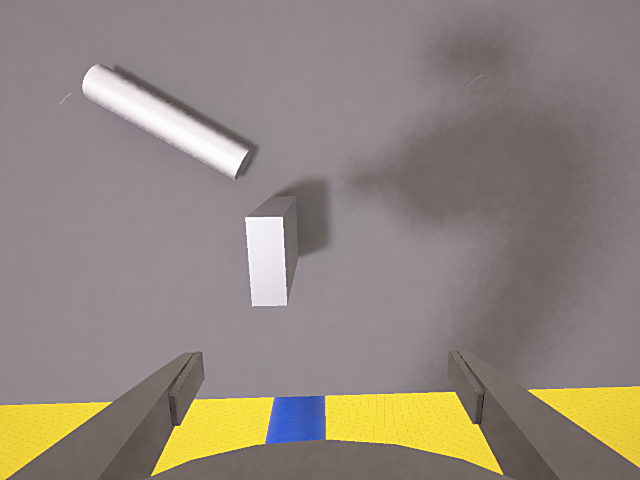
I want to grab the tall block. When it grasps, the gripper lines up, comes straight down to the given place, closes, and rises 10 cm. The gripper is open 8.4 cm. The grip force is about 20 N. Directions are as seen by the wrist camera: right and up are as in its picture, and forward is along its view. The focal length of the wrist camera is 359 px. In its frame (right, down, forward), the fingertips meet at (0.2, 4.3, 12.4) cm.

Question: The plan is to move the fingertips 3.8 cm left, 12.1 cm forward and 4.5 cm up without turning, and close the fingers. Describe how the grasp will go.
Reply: It's held firmly, and lifts cleanly.

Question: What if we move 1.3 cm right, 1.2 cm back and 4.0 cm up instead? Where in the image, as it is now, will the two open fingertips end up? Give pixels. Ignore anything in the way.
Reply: (233, 250) and (501, 247)

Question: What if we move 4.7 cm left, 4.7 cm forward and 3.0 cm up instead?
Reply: (137, 268) and (313, 266)

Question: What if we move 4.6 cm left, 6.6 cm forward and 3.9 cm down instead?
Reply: (156, 394) and (314, 394)

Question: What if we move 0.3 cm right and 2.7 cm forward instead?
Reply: (232, 342) and (431, 340)

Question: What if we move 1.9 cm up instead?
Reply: (203, 310) and (447, 308)

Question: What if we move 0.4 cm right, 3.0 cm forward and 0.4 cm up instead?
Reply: (236, 331) and (431, 330)

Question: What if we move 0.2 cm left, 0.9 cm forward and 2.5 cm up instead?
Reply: (205, 288) and (432, 286)

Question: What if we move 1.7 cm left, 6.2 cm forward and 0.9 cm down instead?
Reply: (210, 339) and (371, 338)
